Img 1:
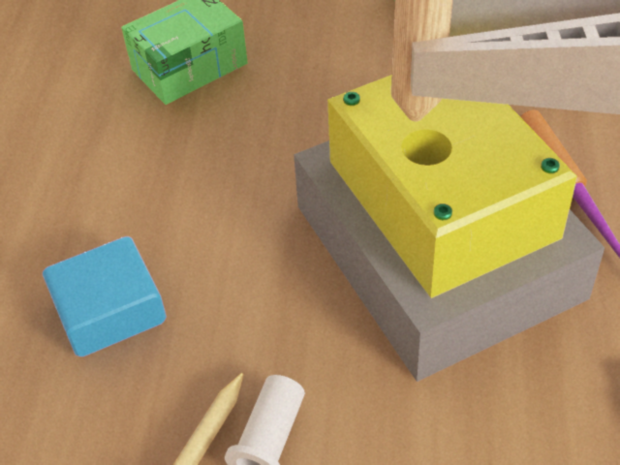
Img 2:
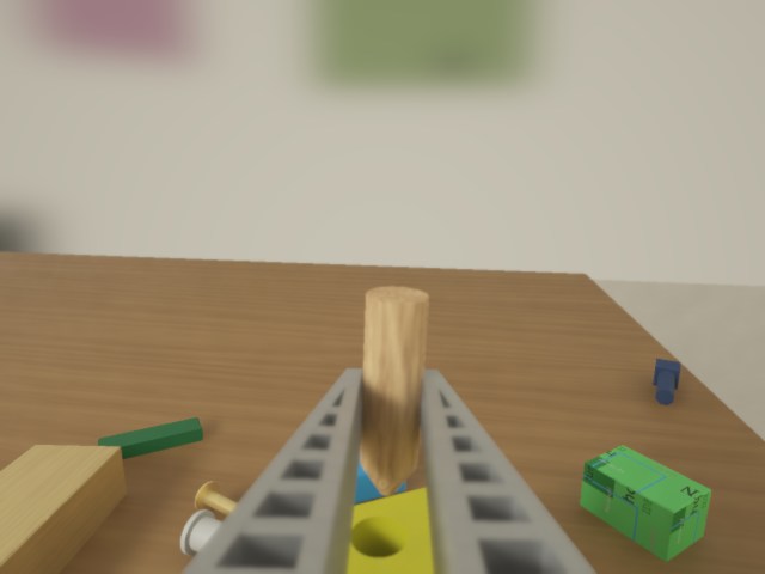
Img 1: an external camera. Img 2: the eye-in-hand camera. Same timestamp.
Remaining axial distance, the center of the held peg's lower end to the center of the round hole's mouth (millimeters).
10.7 mm
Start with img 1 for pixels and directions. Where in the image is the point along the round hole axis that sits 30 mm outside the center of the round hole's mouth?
(431,68)
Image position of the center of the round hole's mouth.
(426,147)
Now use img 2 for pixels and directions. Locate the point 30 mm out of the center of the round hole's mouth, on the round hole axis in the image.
(379,428)
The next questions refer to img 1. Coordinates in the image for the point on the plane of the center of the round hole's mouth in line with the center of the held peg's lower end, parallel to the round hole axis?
(413,143)
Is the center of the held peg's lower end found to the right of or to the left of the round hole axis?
left
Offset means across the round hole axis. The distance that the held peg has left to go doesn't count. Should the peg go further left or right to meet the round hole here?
right
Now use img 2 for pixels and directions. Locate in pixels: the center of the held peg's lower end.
(387,490)
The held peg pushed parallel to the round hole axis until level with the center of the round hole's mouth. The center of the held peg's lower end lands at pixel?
(386,526)
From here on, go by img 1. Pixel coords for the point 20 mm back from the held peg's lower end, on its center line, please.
(419,60)
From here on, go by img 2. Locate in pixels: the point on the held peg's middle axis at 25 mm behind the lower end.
(391,401)
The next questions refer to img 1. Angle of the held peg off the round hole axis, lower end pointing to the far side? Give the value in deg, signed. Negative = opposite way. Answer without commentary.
-3
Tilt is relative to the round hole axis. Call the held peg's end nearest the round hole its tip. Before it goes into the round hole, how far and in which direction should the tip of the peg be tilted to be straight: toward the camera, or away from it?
3° away from the camera
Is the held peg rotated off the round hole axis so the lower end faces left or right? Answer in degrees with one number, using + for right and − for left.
-1
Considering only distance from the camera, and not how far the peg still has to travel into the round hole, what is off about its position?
It is too far from the camera
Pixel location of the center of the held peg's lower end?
(415,116)
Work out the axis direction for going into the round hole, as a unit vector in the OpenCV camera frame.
[0.05, 0.64, 0.77]
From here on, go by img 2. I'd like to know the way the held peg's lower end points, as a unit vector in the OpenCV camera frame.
[-0.04, 0.97, 0.26]
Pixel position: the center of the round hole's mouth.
(378,535)
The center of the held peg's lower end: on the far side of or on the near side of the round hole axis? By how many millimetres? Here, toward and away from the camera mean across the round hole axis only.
far side, 3.5 mm
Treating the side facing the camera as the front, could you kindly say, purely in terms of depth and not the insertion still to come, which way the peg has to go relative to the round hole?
Toward the front
